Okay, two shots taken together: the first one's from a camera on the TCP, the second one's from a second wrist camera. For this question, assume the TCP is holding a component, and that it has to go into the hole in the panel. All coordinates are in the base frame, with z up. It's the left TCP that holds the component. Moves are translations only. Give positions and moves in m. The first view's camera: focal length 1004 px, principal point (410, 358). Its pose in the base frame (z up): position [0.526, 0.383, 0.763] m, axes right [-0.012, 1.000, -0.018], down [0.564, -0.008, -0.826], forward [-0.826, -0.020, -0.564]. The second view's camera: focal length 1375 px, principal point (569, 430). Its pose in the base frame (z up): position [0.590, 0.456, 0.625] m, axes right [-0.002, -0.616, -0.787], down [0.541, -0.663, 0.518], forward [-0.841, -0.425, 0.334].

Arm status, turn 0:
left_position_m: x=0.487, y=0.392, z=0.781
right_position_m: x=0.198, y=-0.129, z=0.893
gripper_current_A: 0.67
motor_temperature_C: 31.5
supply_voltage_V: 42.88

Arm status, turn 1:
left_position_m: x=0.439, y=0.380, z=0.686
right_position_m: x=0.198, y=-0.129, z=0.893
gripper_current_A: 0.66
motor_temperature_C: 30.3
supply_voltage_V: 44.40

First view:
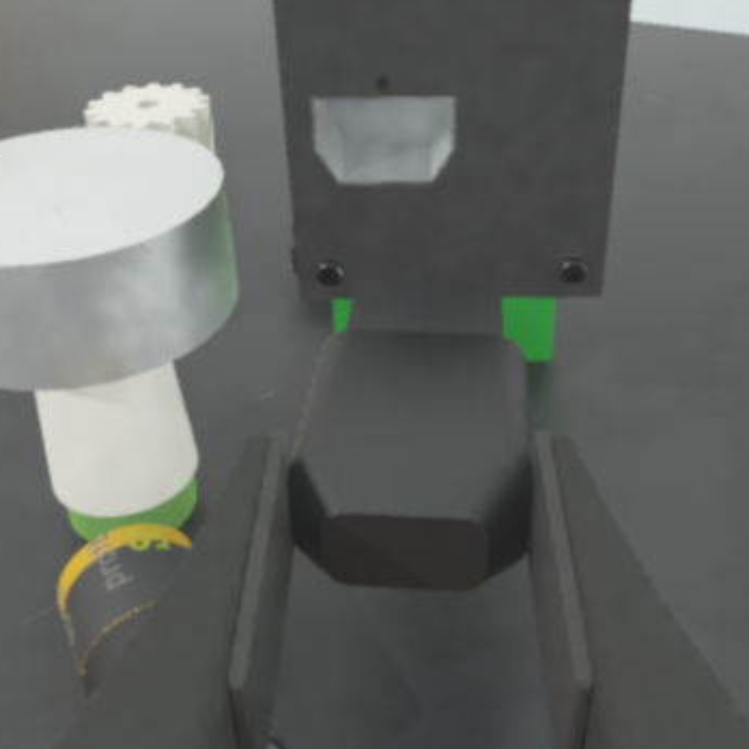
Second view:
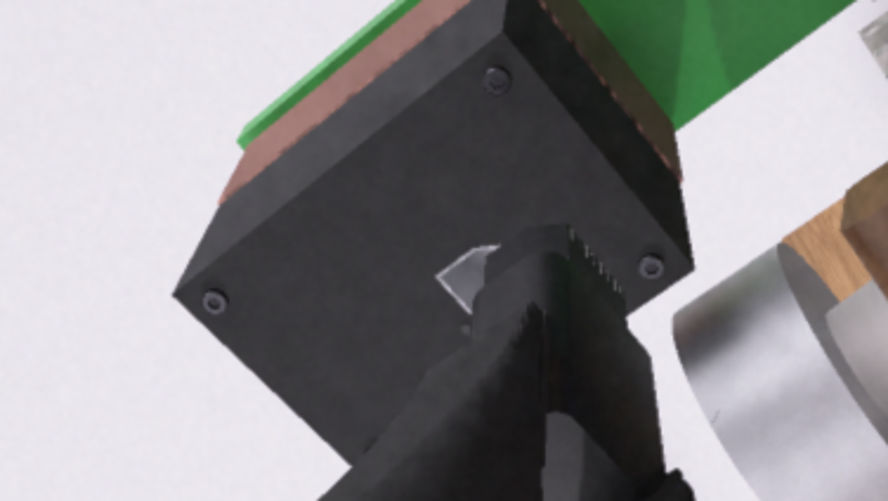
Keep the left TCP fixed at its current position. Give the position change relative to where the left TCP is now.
x=0.000, y=0.000, z=0.000
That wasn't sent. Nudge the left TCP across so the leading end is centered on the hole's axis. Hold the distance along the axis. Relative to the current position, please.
x=0.000, y=-0.007, z=0.017
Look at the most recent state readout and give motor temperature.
30.3 C
